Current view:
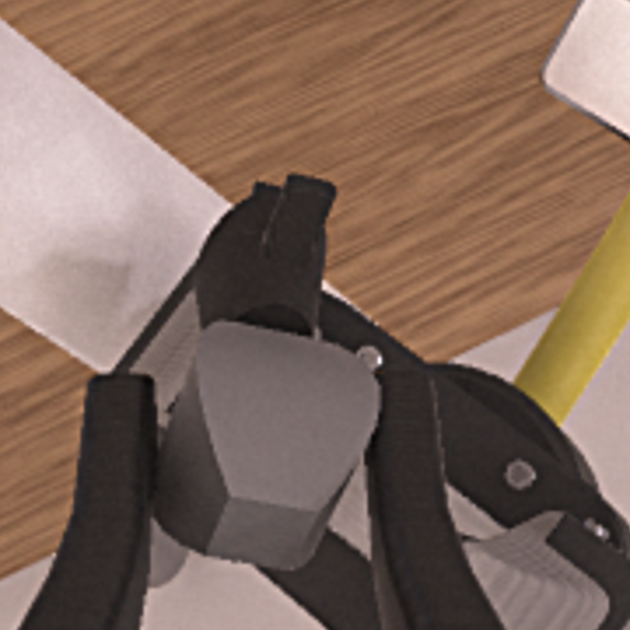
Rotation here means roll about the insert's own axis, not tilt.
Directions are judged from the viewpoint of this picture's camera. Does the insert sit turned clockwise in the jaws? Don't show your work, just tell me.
Yes

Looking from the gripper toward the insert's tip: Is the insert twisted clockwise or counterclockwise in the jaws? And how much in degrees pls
Clockwise, 16°
